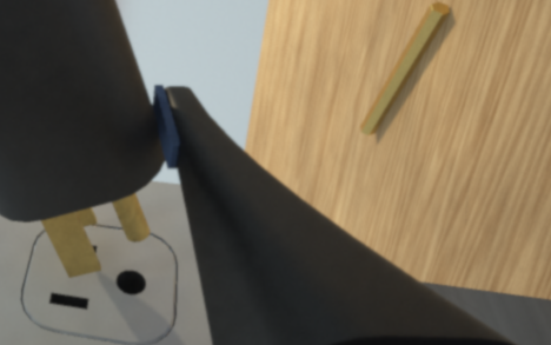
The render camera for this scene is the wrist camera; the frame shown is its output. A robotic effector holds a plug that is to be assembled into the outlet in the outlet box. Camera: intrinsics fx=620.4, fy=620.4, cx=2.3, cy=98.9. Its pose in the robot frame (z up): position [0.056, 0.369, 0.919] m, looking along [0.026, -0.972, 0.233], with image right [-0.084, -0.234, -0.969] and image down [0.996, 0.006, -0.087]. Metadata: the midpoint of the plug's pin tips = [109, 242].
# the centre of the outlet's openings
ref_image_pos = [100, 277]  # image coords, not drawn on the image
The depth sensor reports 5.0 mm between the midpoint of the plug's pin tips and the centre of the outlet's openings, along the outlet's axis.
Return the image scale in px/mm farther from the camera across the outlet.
4.3
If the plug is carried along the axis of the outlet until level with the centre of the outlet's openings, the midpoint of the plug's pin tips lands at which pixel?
[108, 258]
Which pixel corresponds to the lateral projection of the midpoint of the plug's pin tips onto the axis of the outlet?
[100, 261]
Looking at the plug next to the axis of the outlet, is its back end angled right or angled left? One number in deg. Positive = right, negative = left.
-19.5
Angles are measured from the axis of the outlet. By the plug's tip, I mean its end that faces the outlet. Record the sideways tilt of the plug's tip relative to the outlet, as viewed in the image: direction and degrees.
Right, 19.5°
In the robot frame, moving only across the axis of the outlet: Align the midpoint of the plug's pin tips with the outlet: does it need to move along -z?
No
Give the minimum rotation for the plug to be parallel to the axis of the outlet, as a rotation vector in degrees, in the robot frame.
[-12, -16, -3]
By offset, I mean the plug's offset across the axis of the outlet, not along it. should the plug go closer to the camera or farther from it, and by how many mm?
closer to the camera, 4.8 mm
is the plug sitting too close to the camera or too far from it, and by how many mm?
too far from the camera, 4.8 mm
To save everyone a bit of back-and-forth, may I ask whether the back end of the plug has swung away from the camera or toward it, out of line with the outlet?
Away
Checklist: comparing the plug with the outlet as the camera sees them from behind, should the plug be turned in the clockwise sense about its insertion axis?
Yes
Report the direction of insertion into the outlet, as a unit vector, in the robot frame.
[0.80, -0.60, 0.00]
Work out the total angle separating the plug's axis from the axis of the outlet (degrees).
19.9°
